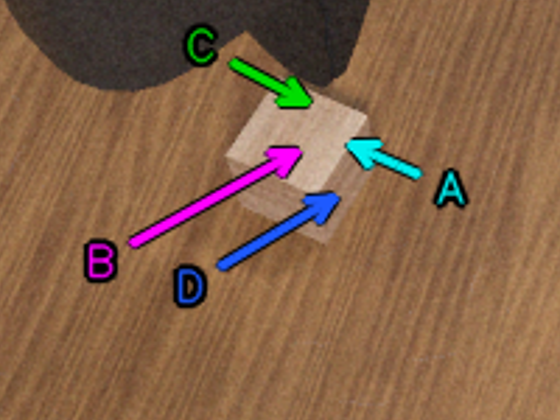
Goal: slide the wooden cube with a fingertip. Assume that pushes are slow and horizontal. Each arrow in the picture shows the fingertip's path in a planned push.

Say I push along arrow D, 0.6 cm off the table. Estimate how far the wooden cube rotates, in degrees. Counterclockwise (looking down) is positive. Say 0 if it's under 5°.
46
